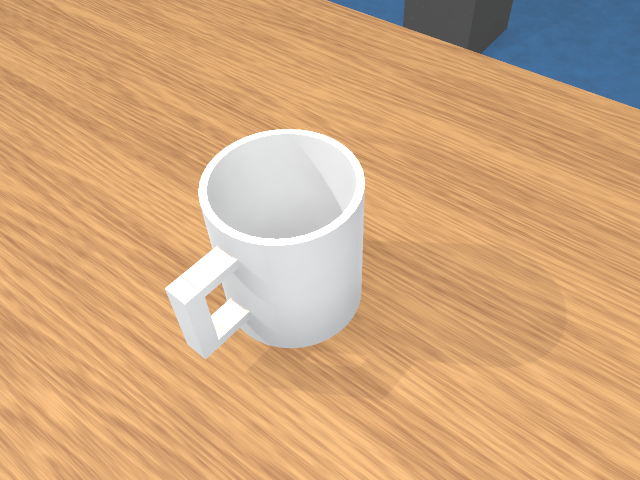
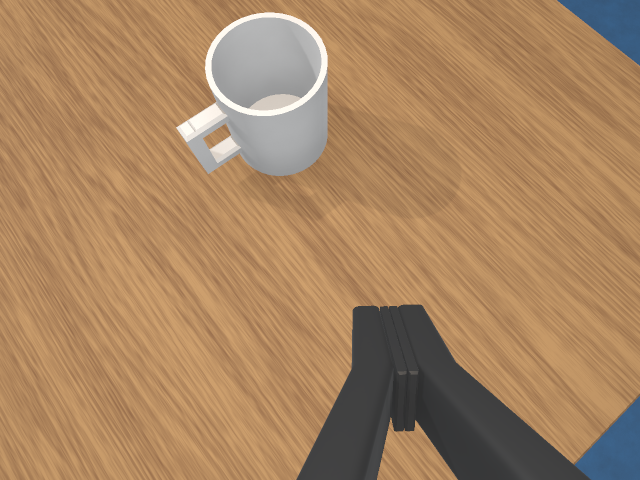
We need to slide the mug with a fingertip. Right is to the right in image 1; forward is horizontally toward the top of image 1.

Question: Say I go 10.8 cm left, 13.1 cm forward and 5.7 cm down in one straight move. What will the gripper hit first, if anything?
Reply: Nothing
